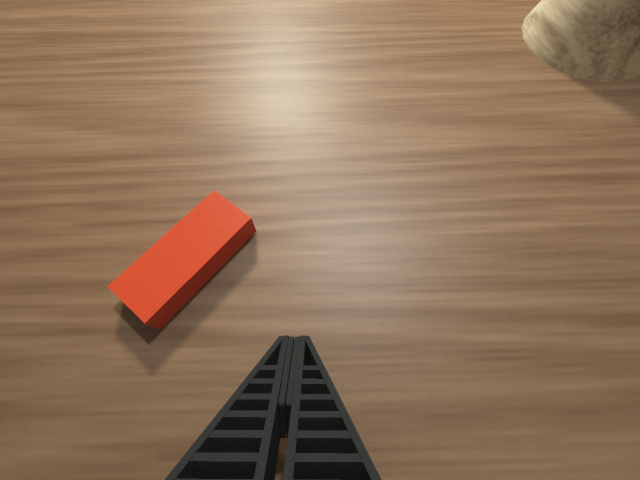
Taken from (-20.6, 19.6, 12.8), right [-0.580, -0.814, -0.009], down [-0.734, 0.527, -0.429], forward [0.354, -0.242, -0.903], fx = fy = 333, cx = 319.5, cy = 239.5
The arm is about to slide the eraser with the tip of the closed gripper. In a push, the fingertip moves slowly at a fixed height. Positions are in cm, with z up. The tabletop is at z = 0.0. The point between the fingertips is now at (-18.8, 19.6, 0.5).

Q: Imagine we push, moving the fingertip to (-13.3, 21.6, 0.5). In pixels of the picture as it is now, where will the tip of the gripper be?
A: (175, 264)

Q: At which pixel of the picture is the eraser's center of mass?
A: (188, 256)

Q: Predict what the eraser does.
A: It slides, and turns clockwise by about 30° (seen from above).

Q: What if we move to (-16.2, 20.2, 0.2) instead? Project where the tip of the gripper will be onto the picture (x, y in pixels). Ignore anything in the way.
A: (245, 303)

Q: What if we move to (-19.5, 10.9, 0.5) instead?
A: (481, 236)
